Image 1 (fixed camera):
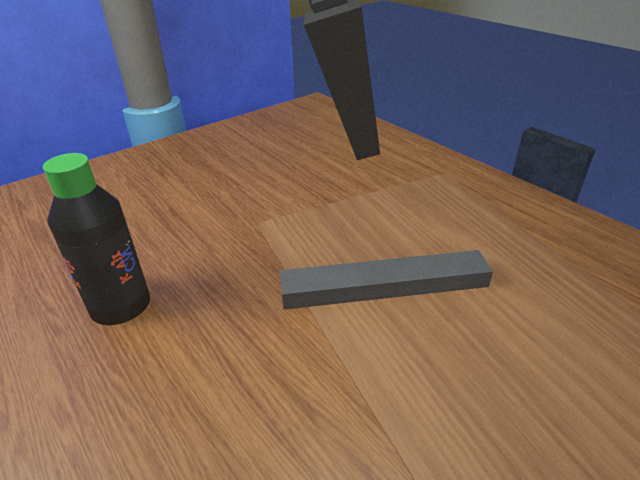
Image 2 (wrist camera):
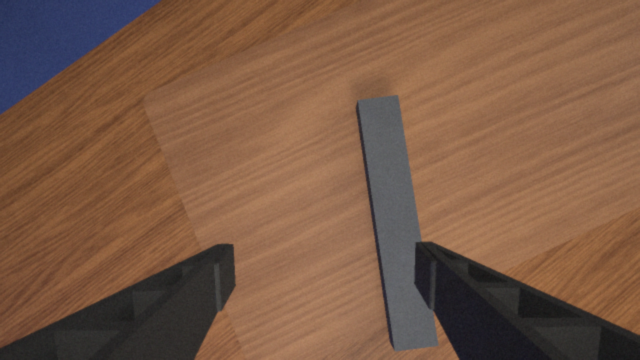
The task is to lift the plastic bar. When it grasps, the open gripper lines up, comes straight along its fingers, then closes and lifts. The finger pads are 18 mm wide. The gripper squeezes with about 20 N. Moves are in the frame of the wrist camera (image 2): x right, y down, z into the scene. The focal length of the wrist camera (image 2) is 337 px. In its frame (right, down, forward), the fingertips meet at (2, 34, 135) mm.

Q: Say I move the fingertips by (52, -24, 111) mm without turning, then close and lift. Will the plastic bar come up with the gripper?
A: Yes.

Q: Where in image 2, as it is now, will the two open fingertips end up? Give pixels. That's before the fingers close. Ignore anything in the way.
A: (344, 193) and (442, 192)

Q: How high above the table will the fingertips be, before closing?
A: 12 mm
